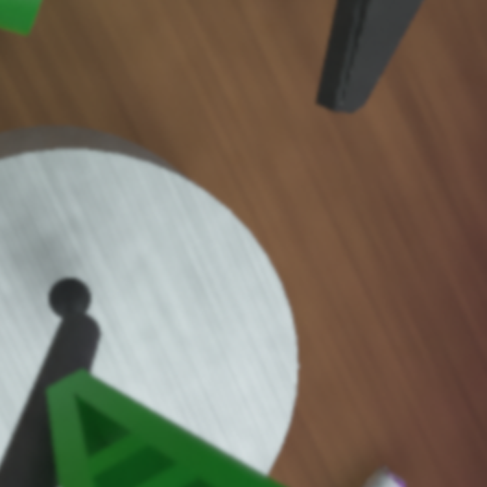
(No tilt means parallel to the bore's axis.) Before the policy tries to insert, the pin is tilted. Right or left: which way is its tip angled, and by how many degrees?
Right, 13 degrees
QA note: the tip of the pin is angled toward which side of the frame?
Right
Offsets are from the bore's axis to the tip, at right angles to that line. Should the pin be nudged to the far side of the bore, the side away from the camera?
No
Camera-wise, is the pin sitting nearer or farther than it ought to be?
farther
